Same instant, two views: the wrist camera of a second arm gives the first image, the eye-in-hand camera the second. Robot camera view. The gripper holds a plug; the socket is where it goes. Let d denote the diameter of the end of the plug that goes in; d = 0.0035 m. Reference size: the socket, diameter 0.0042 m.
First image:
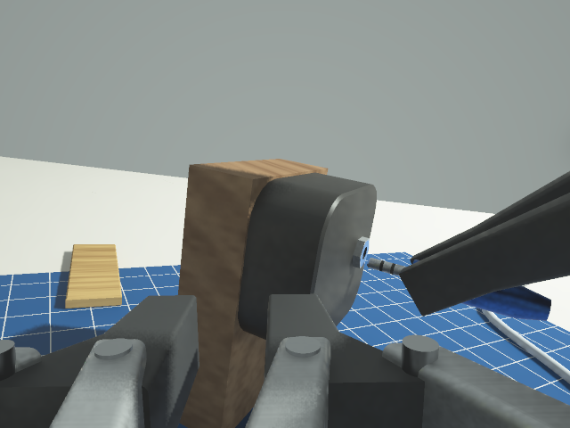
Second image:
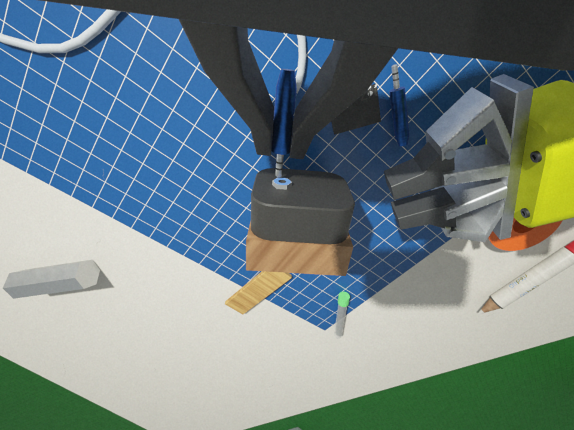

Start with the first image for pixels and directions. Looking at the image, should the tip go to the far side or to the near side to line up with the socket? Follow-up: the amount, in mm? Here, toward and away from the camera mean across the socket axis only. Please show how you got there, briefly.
The first image: tip at x=368, y=262, socket at x=364, y=253
The second image: tip at x=278, y=176, socket at x=282, y=181
Let g be the gap along the axis, d the offset away from the first image's camera, and s the offset downward in the first image
s ≈ 2.5 mm
In the first image it looks 1.9 mm out along the axis: 0.98 g + 0.2 d = 1.9
In the second image it looks -2.2 mm across the axis (right is positive): -0.95 d + 0.3 s = -2.2
Solving: g = 1.3 mm, d = 3.1 mm
Final answer: Near side, 3.1 mm

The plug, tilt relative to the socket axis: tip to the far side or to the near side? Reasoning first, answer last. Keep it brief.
If it were straight, the plug would be seen about 79° from end-on
It's seen about 77° from end-on
Its tail end leans 79 - 77 = 2° to the near side, so its tip points to the far side
Final answer: Far side
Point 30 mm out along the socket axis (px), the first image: x=463, y=281
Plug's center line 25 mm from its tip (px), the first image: x=448, y=283
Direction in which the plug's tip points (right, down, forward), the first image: [-0.88, -0.21, 0.43]
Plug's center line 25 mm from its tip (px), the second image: x=282, y=129
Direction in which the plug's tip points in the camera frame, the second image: [-0.11, 0.84, 0.53]
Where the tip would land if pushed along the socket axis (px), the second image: x=278, y=178
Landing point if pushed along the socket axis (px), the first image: x=364, y=261

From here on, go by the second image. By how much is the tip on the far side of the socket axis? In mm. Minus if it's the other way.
3.4

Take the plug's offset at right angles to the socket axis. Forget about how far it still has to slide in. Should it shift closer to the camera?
Yes
